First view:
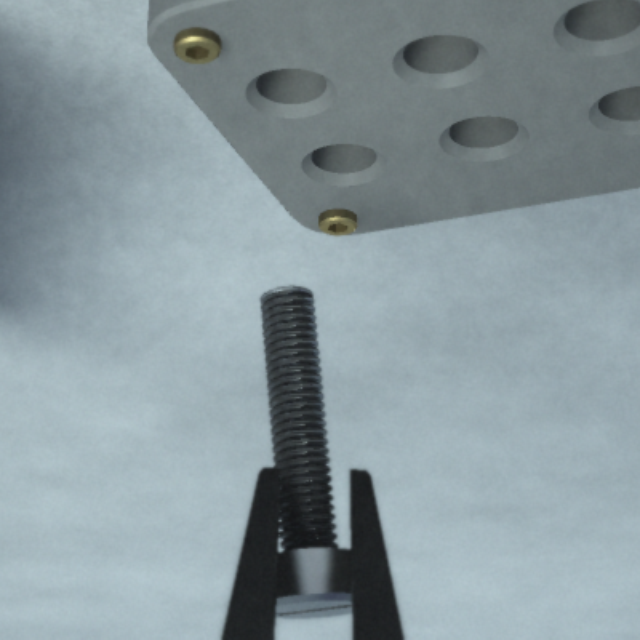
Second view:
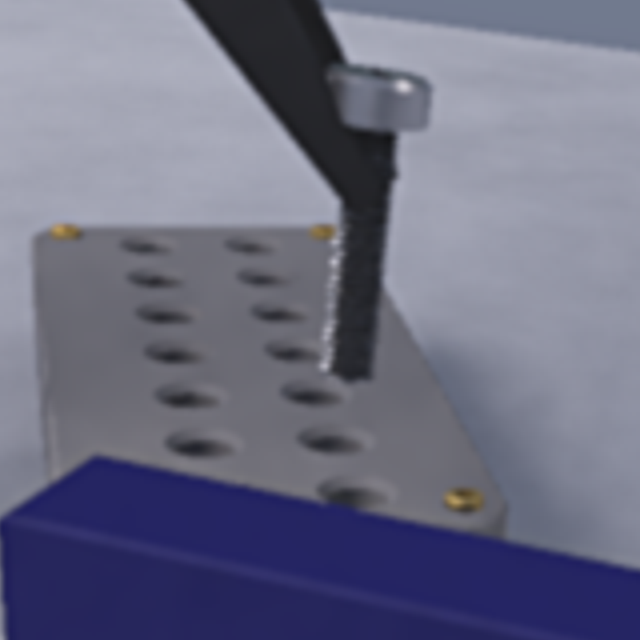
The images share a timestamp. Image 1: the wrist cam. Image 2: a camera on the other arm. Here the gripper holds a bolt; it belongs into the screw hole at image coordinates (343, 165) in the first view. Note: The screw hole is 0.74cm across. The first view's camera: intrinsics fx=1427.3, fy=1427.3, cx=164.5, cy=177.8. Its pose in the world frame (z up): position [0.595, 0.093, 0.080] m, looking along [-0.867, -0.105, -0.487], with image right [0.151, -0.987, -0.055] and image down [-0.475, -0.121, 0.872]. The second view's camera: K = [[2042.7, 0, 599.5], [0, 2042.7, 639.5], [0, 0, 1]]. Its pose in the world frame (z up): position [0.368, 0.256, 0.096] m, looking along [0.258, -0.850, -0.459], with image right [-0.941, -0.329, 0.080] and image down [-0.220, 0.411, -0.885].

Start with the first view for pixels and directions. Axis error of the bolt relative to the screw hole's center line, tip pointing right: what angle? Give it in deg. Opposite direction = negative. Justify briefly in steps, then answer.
Tip at [286, 295]
30 mm back along its center line: [312, 580]
If it were straight, that would be at [282, 577]
The difference has a component of 29.4 px right
At about 10.3 px/mm, that's 29.4 / 10.3 = 2.9 mm
Its tail end leans asin(2.9 / 30) = 6° that way, so its tip points left
=> -6
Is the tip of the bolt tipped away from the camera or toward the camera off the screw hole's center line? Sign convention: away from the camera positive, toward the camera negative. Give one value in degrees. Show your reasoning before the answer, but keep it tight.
If it were straight, the bolt would be seen about 65° from end-on
It's seen about 69° from end-on
Its tail end leans 69 - 65 = 4° away from the camera, so its tip points toward the camera
=> -4
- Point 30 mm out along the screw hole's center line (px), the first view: [345, 419]
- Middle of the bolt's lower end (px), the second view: [347, 377]
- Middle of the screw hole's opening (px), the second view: [357, 491]
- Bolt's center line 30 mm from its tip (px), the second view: [376, 100]
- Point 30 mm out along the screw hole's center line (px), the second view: [364, 240]
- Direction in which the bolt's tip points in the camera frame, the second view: [-0.15, 0.91, 0.37]
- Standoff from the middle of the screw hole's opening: 16.3 mm
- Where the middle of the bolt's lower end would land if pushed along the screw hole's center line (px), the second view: [343, 512]
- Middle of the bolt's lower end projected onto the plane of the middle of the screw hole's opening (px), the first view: [288, 163]
